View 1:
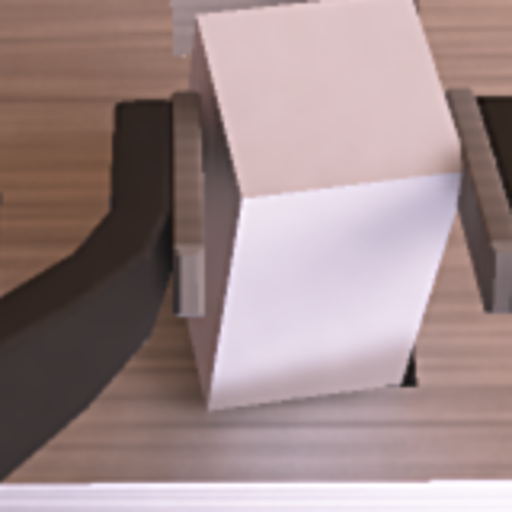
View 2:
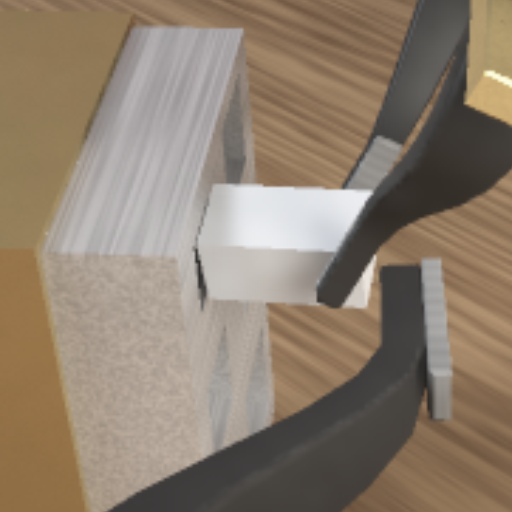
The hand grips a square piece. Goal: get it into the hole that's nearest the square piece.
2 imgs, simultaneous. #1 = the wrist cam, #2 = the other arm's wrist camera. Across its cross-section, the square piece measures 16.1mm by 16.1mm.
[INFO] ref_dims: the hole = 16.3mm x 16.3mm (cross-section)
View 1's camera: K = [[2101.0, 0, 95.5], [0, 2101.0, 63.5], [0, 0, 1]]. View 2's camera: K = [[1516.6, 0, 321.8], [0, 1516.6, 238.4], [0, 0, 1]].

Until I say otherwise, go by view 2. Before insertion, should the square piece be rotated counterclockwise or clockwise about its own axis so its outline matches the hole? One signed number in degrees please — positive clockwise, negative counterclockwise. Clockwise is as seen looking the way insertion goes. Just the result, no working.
10
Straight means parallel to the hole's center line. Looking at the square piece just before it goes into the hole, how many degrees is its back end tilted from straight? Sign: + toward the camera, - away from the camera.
+4°
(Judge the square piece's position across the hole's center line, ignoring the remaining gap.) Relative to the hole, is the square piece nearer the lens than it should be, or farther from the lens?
Farther
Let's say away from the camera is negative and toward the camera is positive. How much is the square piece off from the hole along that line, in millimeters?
-1 mm
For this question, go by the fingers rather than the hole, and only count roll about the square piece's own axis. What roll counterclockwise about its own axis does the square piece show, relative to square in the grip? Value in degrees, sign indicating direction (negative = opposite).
10
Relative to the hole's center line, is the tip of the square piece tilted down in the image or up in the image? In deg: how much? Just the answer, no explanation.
Up, 1°
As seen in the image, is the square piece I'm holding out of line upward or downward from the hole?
upward
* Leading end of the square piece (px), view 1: [282, 311]
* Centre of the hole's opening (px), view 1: [311, 302]
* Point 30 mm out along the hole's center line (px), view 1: [329, 83]
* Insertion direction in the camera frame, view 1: [0.04, 0.62, 0.79]
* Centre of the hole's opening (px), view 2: [205, 255]
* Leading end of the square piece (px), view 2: [211, 241]
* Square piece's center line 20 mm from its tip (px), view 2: [311, 246]
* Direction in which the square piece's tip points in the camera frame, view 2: [-0.98, -0.05, 0.18]
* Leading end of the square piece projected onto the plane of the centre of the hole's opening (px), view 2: [206, 241]
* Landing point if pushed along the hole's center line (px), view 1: [282, 318]
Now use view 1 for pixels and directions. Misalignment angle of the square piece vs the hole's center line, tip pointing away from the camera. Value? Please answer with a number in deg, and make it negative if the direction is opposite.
1
